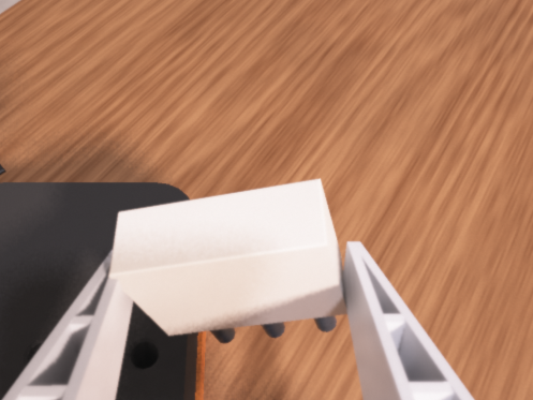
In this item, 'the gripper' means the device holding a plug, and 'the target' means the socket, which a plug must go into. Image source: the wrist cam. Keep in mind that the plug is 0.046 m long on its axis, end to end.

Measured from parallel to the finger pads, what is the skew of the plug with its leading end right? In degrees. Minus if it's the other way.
+16
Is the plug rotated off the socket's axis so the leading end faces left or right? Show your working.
Leading end at (275,328)
30 mm back along its center line: (240,269)
If it were straight, that would be at (283,264)
The difference has a component of 41.7 px left
At about 5.19 px/mm, that's 41.7 / 5.19 = 8.0 mm
Its rear end leans asin(8.0 / 30) = 15° that way, so its leading end points right
=> Right
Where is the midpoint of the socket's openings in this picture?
(92,354)
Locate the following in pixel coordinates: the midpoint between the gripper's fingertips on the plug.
(239,263)
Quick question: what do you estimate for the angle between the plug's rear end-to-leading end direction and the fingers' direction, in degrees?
69°
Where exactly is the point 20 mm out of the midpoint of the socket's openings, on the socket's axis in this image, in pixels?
(72,318)
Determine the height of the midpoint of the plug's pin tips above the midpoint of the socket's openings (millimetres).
5.8 mm
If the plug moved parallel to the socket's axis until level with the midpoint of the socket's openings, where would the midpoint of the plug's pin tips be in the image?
(273,338)
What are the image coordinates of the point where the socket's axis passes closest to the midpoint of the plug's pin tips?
(87,345)
